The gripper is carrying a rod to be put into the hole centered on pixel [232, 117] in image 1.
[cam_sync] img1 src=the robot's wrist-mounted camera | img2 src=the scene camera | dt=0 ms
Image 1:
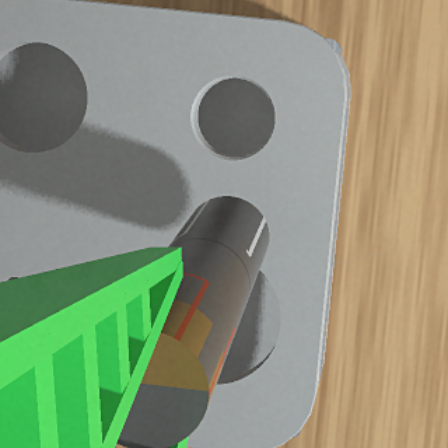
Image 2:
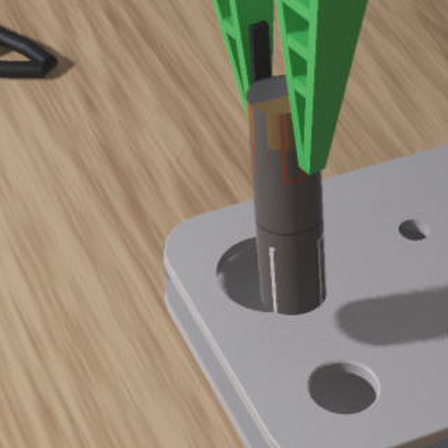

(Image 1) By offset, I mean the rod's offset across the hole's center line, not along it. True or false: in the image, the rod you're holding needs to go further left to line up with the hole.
True

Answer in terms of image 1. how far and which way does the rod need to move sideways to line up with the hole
2 mm left

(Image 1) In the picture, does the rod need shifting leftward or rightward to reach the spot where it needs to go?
It needs shifting leftward.

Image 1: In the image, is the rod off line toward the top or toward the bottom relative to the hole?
Toward the bottom

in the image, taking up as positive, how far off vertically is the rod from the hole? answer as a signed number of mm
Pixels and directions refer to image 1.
-25 mm

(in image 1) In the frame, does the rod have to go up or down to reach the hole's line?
It has to go up in the frame.

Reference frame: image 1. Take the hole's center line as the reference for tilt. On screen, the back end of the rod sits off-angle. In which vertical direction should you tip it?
Up

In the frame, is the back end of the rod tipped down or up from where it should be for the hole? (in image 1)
down
